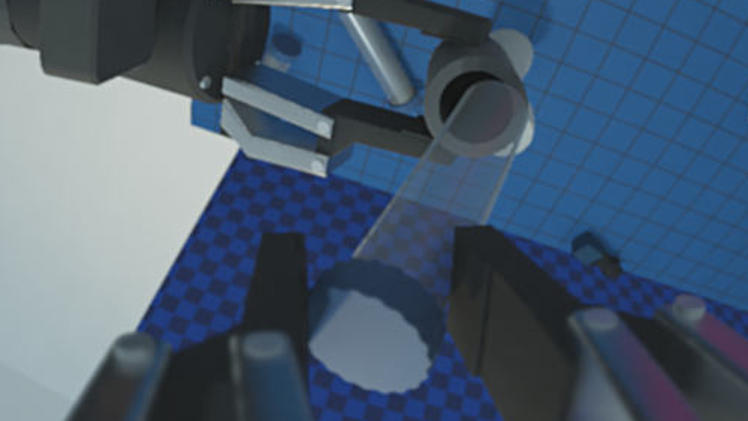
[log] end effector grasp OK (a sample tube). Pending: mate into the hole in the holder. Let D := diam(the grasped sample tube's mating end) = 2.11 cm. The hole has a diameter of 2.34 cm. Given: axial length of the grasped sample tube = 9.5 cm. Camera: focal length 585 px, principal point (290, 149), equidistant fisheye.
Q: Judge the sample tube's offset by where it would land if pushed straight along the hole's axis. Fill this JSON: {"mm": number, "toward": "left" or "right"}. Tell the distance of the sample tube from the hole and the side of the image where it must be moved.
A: {"mm": 5.3, "toward": "left"}
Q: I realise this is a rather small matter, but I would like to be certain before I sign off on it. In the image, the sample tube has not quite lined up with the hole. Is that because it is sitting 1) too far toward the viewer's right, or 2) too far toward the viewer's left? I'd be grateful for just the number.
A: 1
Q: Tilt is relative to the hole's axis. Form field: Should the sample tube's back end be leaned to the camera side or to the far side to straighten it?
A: The back end should be leaned 5° to the camera side.
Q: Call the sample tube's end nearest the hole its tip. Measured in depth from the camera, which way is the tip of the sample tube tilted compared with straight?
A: Toward the camera
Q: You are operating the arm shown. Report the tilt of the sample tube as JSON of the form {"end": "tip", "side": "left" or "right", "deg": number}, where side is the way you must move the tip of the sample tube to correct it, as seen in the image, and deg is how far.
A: {"end": "tip", "side": "left", "deg": 19}
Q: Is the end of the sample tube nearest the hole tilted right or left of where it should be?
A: right
